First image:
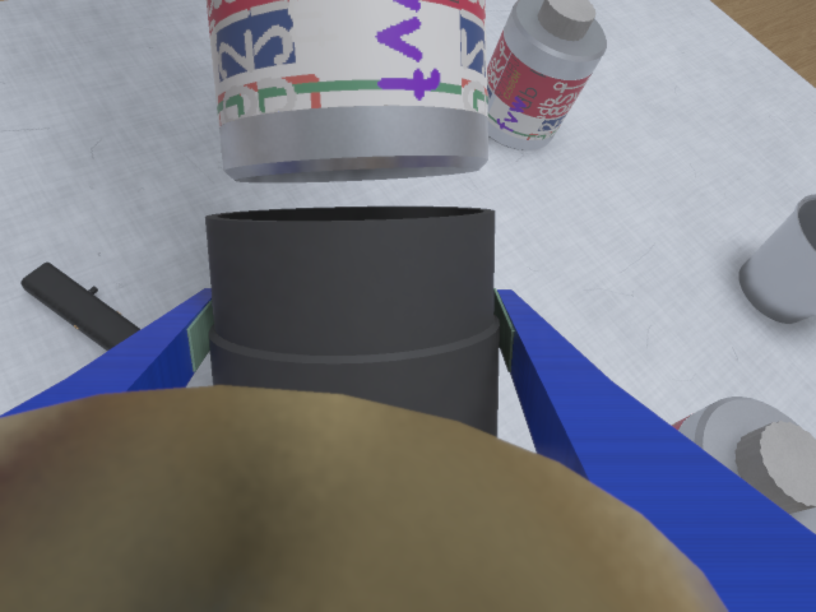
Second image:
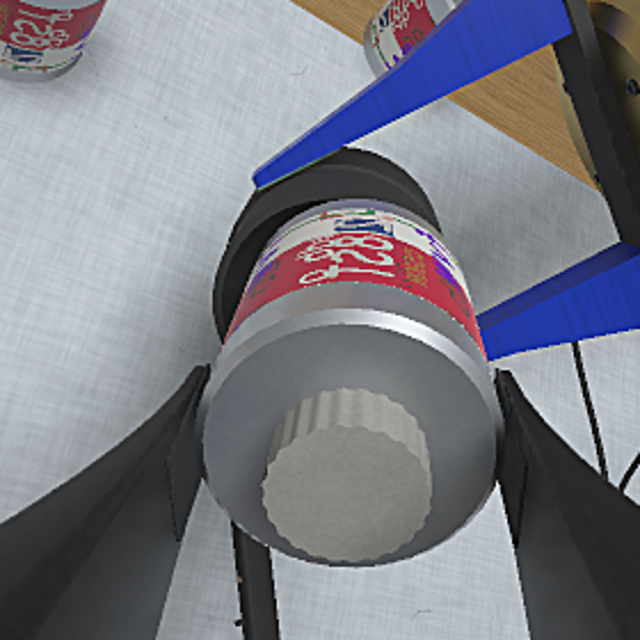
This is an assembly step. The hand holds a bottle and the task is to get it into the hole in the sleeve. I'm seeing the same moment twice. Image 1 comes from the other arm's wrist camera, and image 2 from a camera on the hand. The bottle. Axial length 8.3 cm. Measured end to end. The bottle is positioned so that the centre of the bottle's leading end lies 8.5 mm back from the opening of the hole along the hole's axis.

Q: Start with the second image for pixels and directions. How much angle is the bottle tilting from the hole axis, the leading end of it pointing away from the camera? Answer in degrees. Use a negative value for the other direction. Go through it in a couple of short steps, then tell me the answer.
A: Leading end at (358, 301)
50 mm back along its center line: (352, 396)
If it were straight, that would be at (356, 388)
The difference has a component of 9.1 px away from the camera
At about 4.17 px/mm, that's 9.1 / 4.17 = 2.2 mm
Its back end leans asin(2.2 / 50) = 3° that way, so its leading end points towards the camera
=> -3
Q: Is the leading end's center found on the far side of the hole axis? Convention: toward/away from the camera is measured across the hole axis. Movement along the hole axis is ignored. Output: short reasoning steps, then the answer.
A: The second image: leading end at (358, 301), hole at (333, 309)
The first image: leading end at (358, 176), hole at (353, 212)
Let g be the gap along the axis, d the offset away from the second image's camera, and s the offset to the right in the second image
s ≈ 6.8 mm
In the second image it looks -2.8 mm out along the axis: 0.38 g + 0.93 d - 0.04 s = -2.8
In the first image it looks 8.1 mm out along the axis: 1.0 g + 0.03 d - 0.04 s = 8.1
Solving: g = 8.6 mm, d = -6.2 mm
=> no
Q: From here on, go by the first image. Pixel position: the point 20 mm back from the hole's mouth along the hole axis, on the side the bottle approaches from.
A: (350, 127)
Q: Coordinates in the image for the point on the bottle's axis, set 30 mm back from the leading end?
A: (350, 36)
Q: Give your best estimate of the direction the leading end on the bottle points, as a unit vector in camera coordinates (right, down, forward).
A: [0.05, 0.98, 0.17]
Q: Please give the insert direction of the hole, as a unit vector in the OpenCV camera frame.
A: [0.01, 0.98, 0.20]
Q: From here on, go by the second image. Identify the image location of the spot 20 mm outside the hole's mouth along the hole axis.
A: (330, 338)
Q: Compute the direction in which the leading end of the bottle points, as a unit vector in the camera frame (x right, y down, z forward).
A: [0.01, -0.43, 0.90]
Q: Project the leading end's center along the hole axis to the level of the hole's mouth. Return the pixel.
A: (358, 290)
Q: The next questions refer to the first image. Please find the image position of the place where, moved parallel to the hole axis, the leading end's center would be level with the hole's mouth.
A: (360, 214)
